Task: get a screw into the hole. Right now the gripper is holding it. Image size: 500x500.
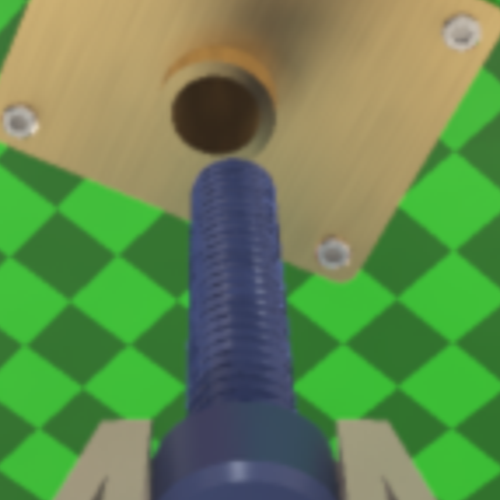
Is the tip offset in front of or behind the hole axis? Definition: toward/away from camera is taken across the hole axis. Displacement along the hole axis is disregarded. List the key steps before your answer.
Tip at (233, 191), hole at (215, 116)
Gap along the axis ≈ 11.9 mm
Pushed straight in, it lands at (239, 148)
Its miss has a component of 28.5 px away from the viewer
Scale that way ≈ 5.9 px/mm
Offset = 28.5 / 5.9 = 4.8 mm
Answer: Behind
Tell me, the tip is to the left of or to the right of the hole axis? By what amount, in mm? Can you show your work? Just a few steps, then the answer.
Tip at (233, 191), hole at (215, 116)
Gap along the axis ≈ 11.9 mm
Pushed straight in, it lands at (239, 148)
Its miss has a component of 28.9 px to the right
Scale that way ≈ 6.71 px/mm
Offset = 28.9 / 6.71 = 4.3 mm
Answer: 4.3 mm right
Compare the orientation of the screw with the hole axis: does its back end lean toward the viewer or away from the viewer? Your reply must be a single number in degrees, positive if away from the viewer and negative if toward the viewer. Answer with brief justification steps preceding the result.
If it were straight, the screw would be seen about 32° from end-on
It's seen about 35° from end-on
Its back end leans 35 - 32 = 3° away from the viewer, so its tip points toward the viewer
Answer: 3
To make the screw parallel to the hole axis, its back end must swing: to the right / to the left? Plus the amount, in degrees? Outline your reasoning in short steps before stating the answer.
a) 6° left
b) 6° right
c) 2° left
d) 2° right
Tip at (233, 191)
30 mm back along its center line: (238, 341)
If it were straight, that would be at (213, 329)
The difference has a component of 27.4 px to the right
At about 8.65 px/mm, that's 27.4 / 8.65 = 3.2 mm
Its back end leans asin(3.2 / 30) = 6° that way, so its tip points to the left
Answer: a
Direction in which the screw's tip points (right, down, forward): [-0.03, -0.43, 0.90]
